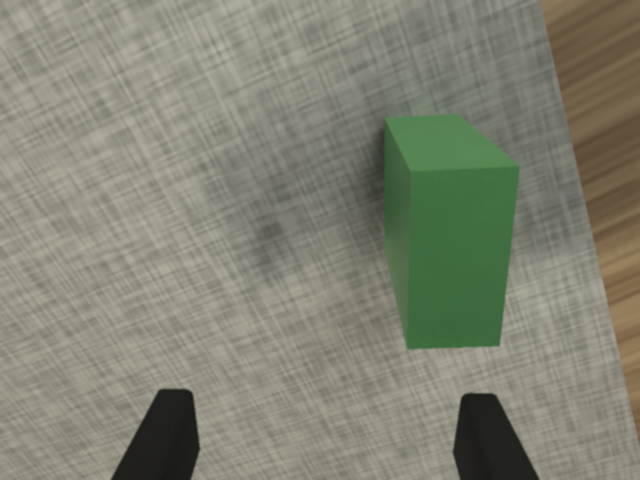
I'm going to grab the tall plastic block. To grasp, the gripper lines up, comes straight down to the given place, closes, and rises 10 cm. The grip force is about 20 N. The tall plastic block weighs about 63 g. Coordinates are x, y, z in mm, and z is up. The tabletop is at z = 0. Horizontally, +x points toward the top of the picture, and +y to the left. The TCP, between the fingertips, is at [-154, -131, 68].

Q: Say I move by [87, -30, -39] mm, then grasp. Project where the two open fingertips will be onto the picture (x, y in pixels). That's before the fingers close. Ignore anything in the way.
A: [312, 57] and [575, 58]

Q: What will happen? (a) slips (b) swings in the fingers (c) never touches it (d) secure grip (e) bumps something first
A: c
